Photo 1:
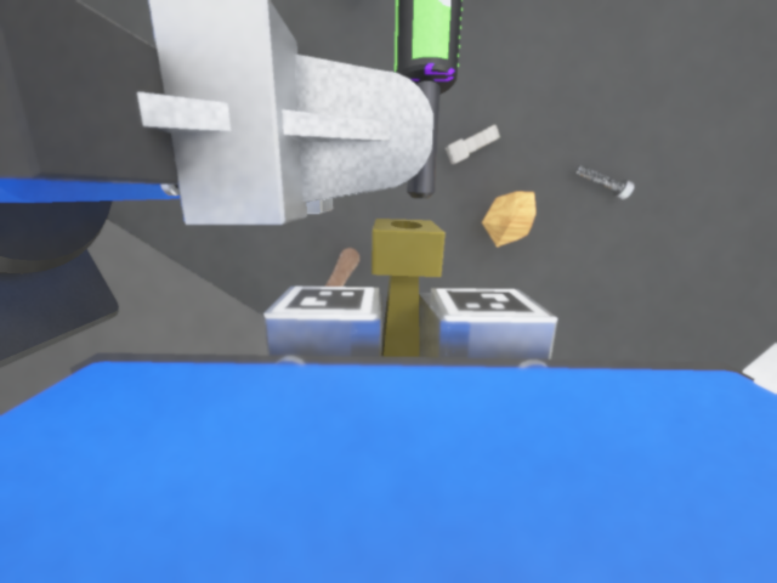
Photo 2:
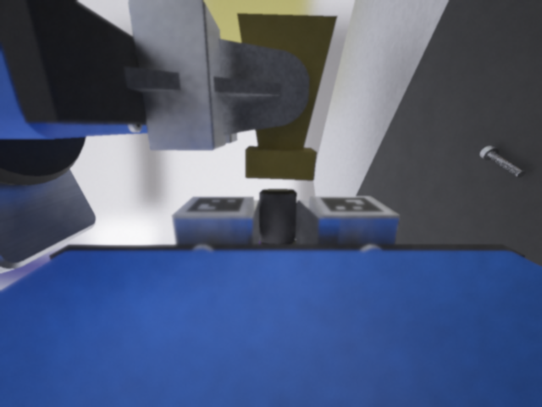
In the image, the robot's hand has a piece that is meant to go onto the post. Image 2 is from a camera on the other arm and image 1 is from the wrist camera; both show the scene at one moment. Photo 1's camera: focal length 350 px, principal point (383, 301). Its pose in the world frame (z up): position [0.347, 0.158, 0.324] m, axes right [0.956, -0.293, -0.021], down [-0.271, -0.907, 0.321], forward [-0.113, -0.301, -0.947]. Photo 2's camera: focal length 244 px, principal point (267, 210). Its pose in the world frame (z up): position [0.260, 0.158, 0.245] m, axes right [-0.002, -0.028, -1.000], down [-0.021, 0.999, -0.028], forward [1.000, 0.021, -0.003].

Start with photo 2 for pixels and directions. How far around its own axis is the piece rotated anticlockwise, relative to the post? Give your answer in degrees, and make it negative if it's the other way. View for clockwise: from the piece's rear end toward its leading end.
-1

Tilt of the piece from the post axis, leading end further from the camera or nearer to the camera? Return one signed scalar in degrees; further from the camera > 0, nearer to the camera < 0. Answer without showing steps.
+1

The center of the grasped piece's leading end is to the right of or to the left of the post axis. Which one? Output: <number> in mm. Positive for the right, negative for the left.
0

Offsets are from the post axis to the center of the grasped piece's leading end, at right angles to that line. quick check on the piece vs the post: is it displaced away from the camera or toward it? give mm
toward the camera, 3 mm

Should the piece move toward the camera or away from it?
away
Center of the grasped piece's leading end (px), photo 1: (406, 224)
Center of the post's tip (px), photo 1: (420, 198)
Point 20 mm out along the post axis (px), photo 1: (416, 283)
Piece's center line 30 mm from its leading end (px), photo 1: (399, 341)
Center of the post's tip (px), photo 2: (278, 189)
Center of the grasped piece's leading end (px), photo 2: (279, 175)
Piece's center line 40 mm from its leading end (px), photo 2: (285, 44)
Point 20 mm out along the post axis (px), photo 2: (278, 133)
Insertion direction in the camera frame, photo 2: [0.00, 0.95, 0.32]
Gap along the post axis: 6 mm
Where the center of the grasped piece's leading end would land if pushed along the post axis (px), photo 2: (278, 191)
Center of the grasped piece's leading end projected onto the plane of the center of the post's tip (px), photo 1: (406, 198)

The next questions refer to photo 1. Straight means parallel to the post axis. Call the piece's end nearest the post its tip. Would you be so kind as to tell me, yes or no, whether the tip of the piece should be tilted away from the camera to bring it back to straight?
Yes

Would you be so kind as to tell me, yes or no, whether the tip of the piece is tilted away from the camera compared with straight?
No
